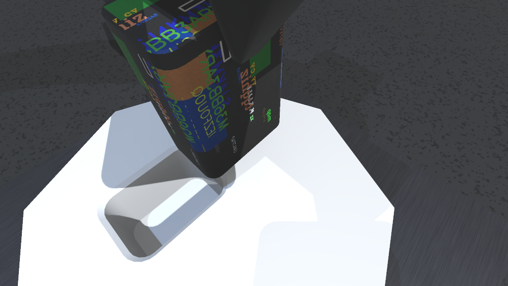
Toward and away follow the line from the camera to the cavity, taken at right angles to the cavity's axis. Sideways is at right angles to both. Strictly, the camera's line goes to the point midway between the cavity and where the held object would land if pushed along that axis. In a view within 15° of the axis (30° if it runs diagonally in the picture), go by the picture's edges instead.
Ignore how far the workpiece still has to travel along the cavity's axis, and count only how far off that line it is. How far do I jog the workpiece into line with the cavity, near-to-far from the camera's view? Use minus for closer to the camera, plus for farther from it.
-11.7 mm

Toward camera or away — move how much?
11.7 mm toward the camera.

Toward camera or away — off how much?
11.7 mm away from the camera.

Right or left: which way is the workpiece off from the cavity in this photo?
It's off to the right.

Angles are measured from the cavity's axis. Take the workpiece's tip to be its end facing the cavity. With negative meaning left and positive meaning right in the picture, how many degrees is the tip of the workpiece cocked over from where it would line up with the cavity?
3.0°

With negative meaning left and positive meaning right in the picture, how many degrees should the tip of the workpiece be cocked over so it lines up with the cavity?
-3.0°

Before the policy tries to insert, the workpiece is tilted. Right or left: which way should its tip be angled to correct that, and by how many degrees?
Left, 3.0 degrees
